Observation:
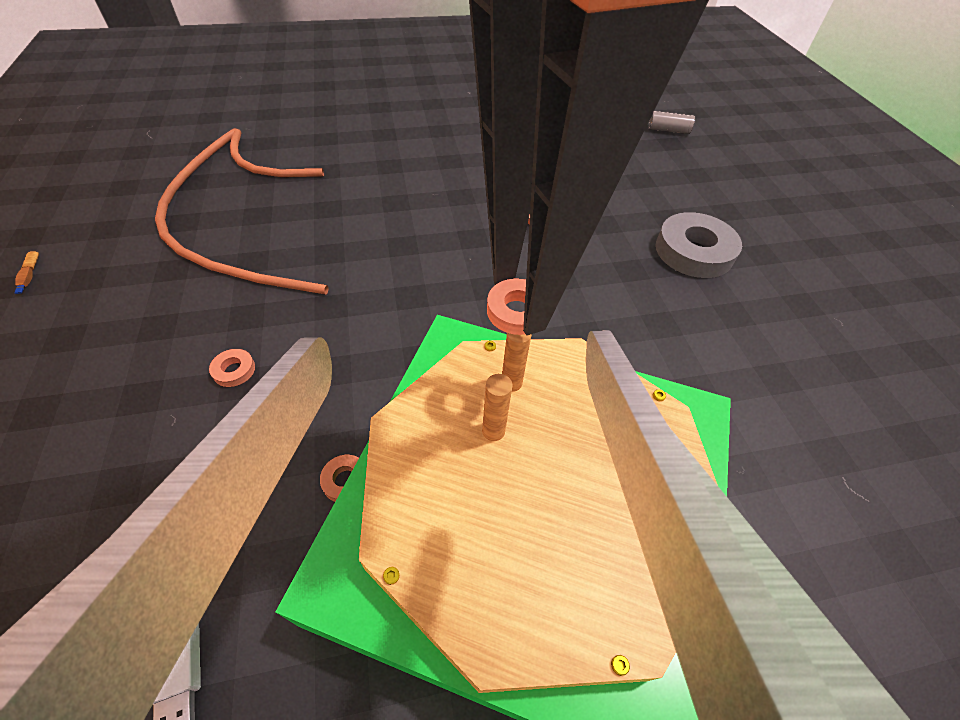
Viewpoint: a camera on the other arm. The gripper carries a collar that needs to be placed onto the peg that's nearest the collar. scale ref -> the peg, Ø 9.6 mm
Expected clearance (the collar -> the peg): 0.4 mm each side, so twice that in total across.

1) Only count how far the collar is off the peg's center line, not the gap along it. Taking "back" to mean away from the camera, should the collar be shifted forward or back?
back
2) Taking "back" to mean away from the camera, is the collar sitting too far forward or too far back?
too far forward
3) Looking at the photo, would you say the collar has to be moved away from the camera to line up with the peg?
Yes
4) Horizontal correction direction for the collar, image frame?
right
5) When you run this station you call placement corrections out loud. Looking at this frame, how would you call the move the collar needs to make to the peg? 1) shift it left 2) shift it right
2
